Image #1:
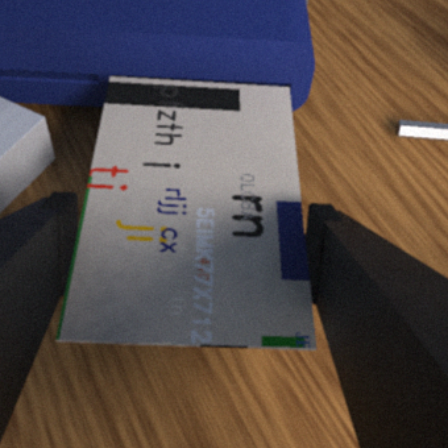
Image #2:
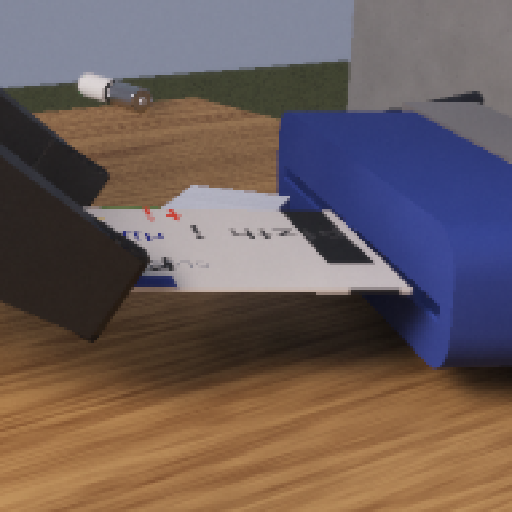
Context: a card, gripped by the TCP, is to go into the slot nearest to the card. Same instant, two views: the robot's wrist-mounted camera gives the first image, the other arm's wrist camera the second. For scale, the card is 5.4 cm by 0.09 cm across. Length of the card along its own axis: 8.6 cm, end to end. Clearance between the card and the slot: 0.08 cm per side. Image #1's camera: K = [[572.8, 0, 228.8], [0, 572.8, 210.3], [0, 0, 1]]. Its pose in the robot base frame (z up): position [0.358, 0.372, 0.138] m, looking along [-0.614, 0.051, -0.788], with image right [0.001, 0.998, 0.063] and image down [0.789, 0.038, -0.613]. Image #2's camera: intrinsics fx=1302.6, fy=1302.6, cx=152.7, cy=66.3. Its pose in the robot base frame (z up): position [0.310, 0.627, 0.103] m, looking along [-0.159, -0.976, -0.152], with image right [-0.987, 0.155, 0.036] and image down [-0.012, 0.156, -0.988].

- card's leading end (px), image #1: [200, 82]
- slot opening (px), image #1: [200, 84]
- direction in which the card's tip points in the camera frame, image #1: [0.00, -0.78, 0.63]
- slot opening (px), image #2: [389, 269]
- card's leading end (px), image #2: [368, 248]
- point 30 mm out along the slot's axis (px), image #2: [251, 271]
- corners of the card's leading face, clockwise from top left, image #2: [333, 212], [410, 286], [410, 290], [333, 216]
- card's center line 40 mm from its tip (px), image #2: [182, 246]
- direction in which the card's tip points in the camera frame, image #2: [0.99, 0.03, 0.16]
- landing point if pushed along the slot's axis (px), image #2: [390, 248]
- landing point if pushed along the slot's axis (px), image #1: [201, 72]

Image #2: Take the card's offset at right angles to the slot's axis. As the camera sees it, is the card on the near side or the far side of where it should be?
the near side

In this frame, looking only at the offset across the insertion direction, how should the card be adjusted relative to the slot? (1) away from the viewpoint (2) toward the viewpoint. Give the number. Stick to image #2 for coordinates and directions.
1

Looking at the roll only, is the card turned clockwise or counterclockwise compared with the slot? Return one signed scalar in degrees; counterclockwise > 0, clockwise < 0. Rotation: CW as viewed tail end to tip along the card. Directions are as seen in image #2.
-1

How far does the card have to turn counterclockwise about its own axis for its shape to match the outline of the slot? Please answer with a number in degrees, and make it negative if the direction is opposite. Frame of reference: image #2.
1
